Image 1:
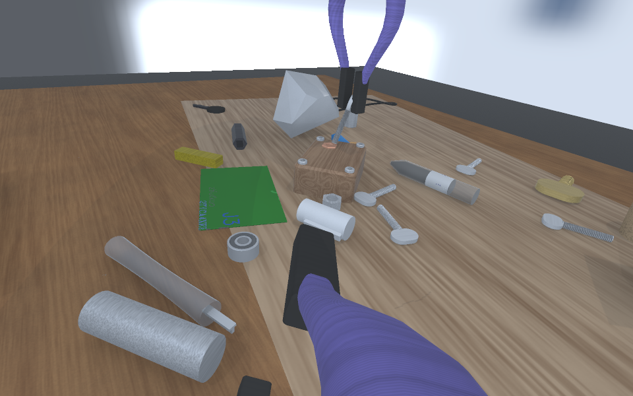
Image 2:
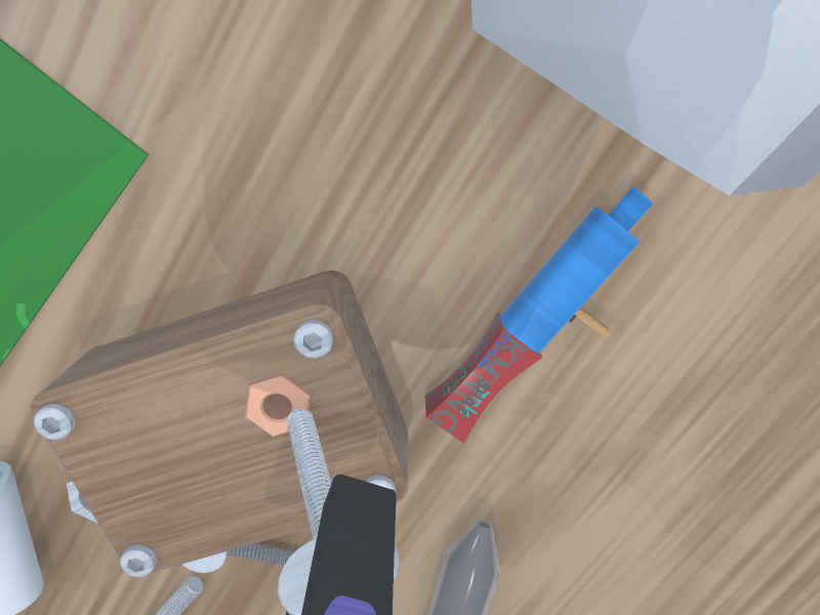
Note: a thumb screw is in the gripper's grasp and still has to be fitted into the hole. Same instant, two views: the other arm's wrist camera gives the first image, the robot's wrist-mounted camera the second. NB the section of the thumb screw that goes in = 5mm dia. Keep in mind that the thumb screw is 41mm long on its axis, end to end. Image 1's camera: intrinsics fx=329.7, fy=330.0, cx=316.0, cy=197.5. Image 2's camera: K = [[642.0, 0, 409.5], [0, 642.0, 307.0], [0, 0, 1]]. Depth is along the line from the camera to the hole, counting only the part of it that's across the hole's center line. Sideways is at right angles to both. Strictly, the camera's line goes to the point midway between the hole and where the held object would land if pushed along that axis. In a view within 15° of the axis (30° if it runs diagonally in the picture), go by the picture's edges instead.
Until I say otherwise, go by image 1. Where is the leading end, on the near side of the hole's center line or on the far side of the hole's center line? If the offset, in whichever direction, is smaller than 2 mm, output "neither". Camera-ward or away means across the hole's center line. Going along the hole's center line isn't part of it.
Far side
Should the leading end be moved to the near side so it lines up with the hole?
Yes
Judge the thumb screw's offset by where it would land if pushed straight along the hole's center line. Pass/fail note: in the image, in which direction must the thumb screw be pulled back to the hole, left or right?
Left
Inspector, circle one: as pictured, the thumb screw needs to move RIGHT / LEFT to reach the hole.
Left
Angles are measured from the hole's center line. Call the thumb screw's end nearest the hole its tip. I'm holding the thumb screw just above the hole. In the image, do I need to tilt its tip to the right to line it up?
Yes
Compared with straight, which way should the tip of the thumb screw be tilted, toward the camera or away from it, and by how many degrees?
Away from the camera, 11°
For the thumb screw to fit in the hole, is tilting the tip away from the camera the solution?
Yes
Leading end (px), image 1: (334, 142)
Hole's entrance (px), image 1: (329, 144)
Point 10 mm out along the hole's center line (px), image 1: (330, 133)
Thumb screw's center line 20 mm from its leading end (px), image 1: (343, 120)
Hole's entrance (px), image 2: (276, 407)
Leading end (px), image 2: (299, 418)
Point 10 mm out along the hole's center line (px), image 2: (265, 436)
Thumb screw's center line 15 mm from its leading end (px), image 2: (313, 474)
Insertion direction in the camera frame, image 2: [0.00, -0.34, 0.94]
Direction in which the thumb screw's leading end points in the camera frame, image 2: [-0.30, -0.48, 0.82]
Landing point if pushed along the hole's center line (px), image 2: (300, 416)
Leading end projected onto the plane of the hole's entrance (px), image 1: (334, 143)
